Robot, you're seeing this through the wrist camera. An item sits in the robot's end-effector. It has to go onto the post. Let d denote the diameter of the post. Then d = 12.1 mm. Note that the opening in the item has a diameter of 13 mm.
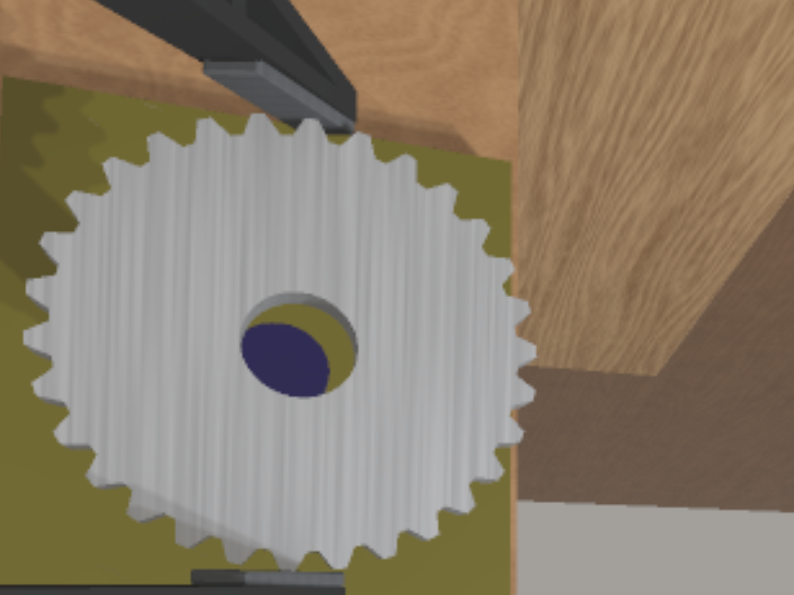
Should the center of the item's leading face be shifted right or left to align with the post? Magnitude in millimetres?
2 mm left
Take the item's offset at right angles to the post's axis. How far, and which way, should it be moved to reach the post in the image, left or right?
2 mm left
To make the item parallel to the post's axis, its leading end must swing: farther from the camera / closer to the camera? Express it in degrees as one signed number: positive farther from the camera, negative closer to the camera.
-8
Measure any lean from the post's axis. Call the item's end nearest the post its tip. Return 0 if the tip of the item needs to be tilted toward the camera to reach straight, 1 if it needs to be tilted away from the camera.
0
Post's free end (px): (278, 367)
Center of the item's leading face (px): (298, 354)
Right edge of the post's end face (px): (329, 375)
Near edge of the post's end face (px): (272, 410)
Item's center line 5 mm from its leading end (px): (299, 349)
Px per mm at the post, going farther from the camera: 7.3
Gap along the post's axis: 6 mm
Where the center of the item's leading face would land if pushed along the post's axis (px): (296, 367)
